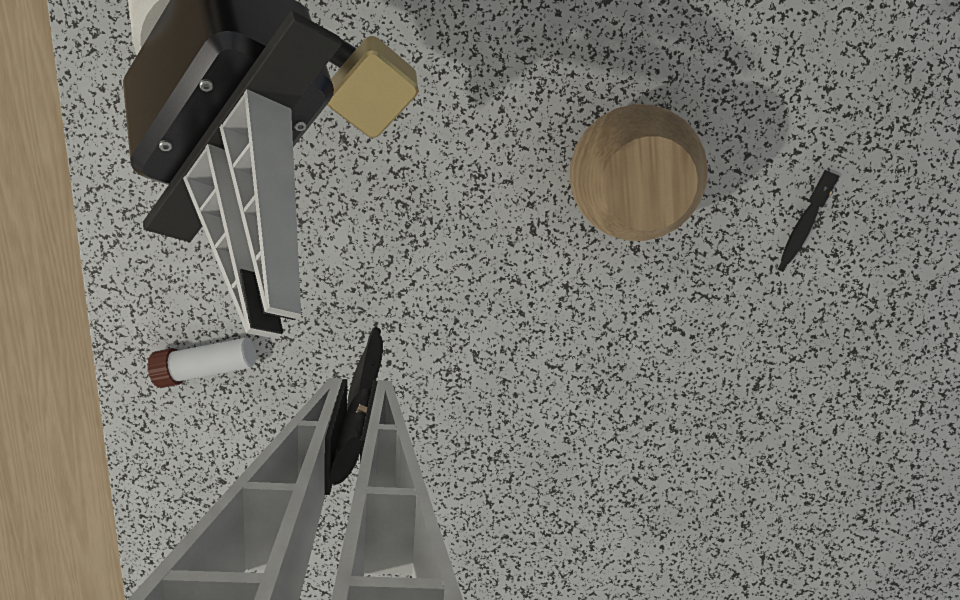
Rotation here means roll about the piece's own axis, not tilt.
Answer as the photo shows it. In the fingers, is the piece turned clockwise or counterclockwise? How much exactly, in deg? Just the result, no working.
Clockwise, 23°
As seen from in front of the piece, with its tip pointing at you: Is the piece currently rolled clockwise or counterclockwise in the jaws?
Counterclockwise
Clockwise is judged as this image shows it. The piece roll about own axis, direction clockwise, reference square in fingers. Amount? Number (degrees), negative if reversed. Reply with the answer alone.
23
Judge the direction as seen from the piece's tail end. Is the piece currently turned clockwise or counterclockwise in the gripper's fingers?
Clockwise
